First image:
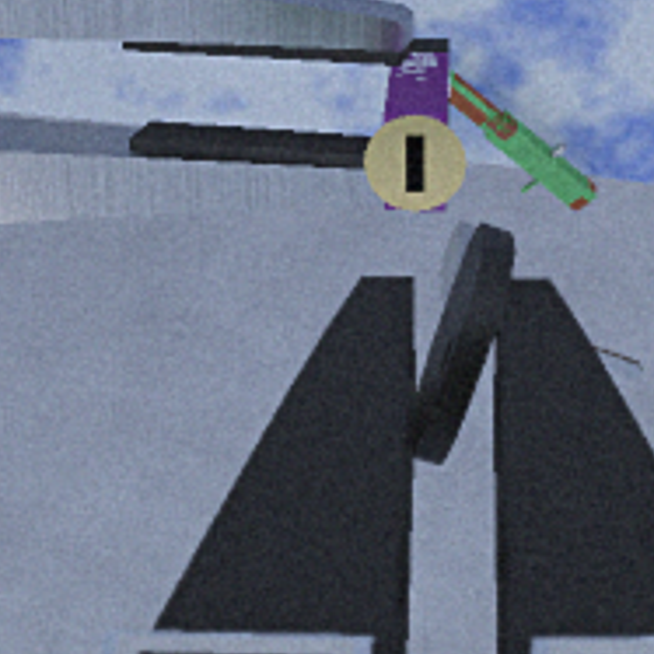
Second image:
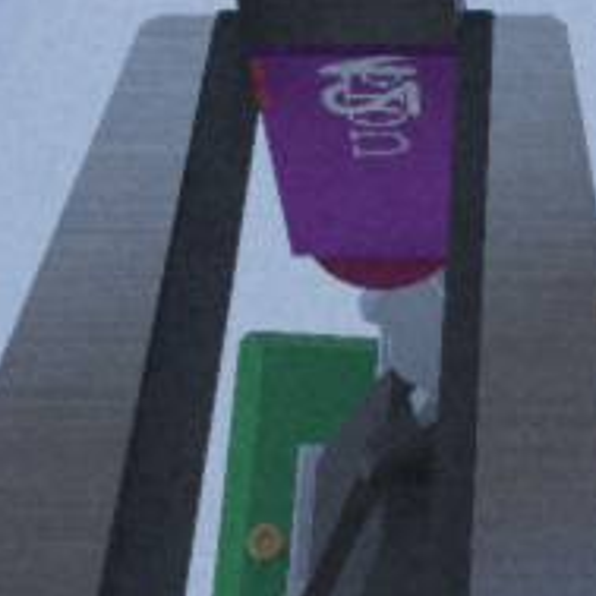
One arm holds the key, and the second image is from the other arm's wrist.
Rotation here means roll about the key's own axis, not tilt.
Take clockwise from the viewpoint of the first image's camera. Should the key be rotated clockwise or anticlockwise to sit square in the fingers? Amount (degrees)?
Anticlockwise, 19°
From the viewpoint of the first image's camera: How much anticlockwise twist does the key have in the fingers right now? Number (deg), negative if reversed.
-19
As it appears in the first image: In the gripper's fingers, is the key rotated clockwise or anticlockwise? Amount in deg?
Clockwise, 19°
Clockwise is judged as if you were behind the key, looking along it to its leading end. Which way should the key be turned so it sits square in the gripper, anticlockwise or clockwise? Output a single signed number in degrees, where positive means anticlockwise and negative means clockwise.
19
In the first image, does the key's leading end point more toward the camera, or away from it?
Away
